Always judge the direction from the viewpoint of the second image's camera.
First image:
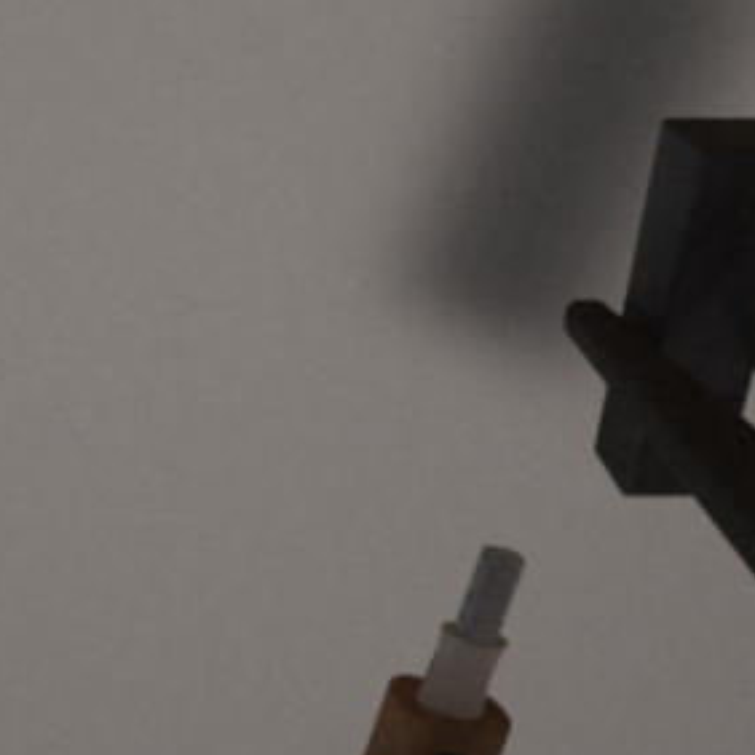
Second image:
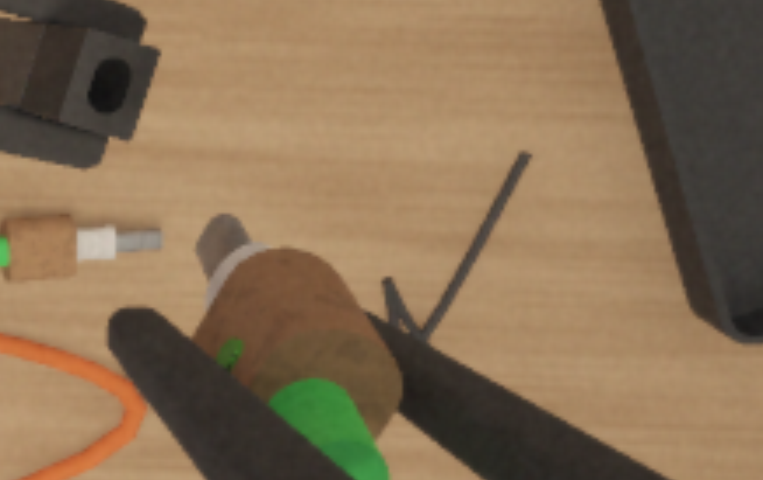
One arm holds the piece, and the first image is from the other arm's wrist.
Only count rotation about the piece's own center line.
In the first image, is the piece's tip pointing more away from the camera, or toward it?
Toward
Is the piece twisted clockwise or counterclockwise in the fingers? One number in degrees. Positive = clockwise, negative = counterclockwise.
20
